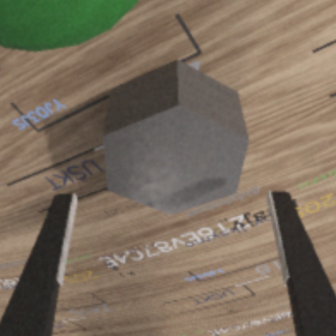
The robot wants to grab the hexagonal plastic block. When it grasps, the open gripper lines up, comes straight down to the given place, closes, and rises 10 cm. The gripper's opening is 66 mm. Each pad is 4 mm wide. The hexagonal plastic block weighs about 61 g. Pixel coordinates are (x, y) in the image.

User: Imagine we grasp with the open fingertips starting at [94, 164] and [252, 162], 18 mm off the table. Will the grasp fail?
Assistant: No
